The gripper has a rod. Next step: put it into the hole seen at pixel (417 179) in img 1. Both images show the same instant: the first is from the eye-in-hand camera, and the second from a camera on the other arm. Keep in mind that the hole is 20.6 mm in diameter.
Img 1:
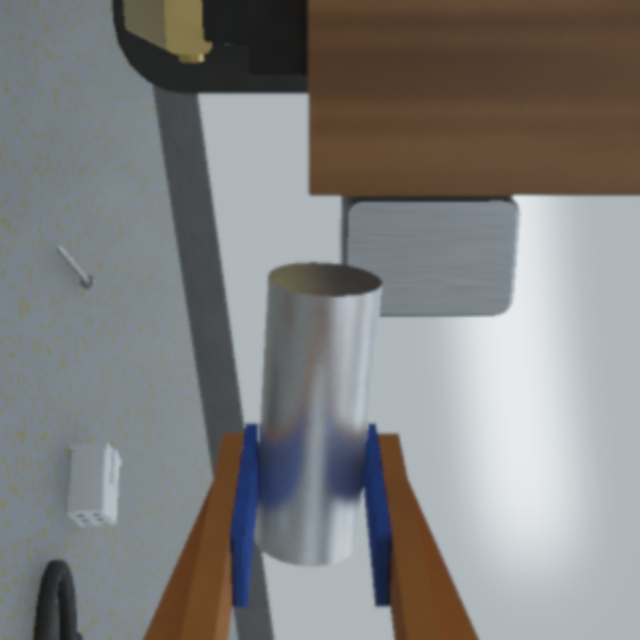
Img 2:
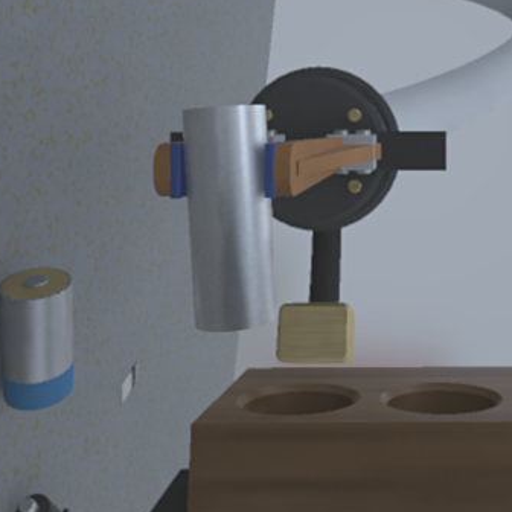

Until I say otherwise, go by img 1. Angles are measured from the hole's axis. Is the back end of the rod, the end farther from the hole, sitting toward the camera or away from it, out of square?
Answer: Away from it

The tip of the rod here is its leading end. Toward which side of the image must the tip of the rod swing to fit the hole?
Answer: Left

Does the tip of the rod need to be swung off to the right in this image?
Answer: No.

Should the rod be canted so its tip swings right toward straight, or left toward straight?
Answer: Left

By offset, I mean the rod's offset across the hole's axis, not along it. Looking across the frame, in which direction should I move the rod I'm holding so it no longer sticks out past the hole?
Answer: To the right.

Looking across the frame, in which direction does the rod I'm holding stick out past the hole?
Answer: To the left.

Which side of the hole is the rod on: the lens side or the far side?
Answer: the lens side

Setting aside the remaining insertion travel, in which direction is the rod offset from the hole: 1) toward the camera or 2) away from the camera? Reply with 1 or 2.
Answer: 1
